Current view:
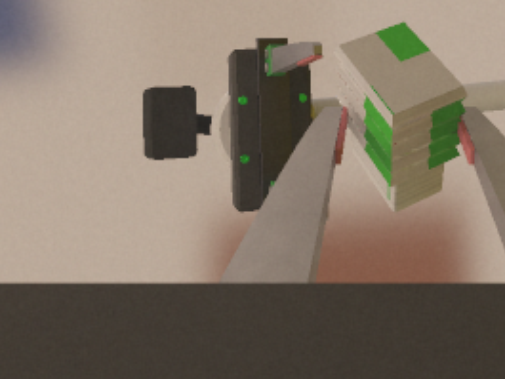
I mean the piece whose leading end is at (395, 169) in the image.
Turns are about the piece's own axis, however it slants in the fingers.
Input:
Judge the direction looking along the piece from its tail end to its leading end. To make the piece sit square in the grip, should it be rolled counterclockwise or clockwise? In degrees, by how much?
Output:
clockwise, 29°
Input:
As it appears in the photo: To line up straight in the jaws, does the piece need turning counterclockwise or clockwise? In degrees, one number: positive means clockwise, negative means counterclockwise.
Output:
29
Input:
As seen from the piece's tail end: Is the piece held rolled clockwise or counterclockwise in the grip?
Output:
counterclockwise
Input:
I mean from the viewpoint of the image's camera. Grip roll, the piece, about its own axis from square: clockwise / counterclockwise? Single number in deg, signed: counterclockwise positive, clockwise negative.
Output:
29
